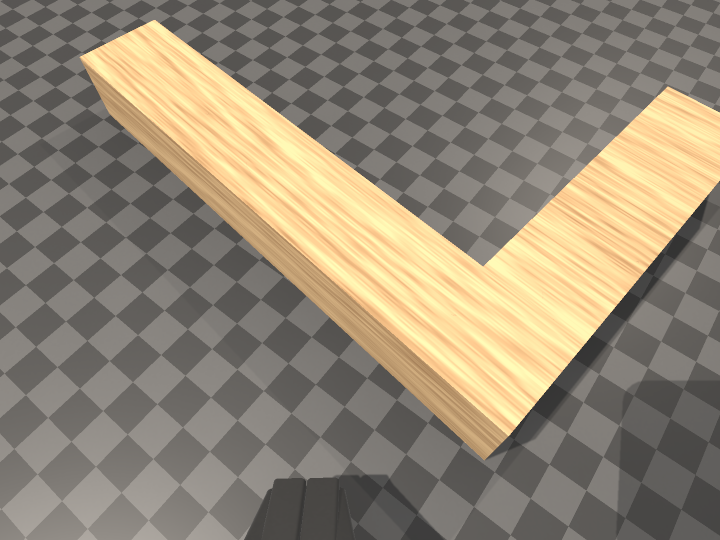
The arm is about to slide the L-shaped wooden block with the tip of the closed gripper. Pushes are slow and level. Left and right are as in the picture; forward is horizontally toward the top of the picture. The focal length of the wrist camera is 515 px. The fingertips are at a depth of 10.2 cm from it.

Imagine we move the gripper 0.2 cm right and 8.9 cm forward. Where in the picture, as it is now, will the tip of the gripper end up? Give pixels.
(330, 163)

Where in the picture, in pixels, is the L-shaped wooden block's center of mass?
(403, 207)

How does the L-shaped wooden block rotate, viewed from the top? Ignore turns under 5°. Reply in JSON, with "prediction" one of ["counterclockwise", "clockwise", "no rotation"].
{"prediction": "clockwise"}
